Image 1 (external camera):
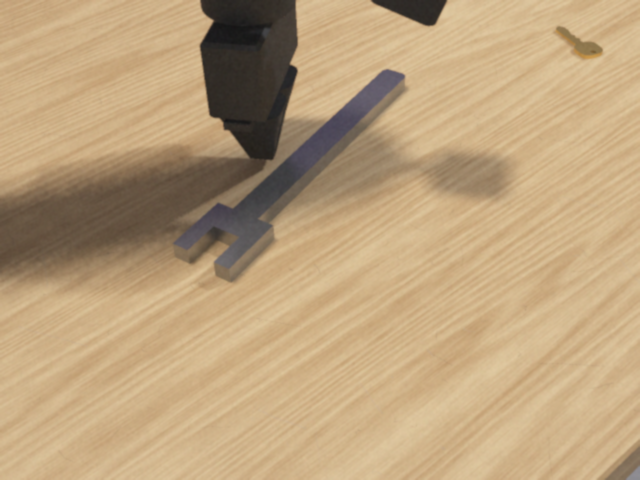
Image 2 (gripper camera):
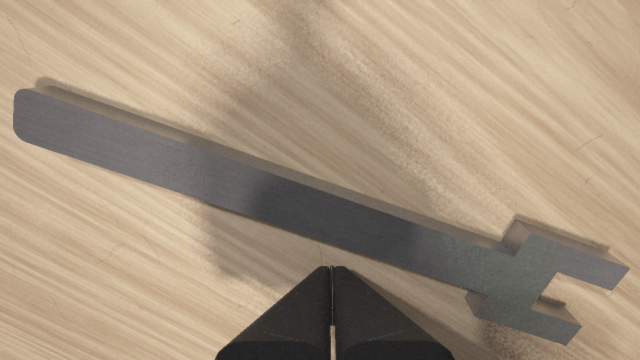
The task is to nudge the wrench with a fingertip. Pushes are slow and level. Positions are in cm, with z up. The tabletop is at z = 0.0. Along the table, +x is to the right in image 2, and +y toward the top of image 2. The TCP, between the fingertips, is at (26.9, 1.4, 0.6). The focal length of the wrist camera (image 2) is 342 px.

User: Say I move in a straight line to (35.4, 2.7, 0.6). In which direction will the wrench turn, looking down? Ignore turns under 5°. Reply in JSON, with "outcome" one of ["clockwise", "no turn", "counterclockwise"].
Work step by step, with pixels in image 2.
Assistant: The push goes from (332, 281) to (540, 257).
In image 2, it goes mostly right.
The center of mass is at (357, 221).
The push's line passes below the center of mass.
Pushing right, below the center of mass, turns it counterclockwise.
Answer: {"outcome": "counterclockwise"}
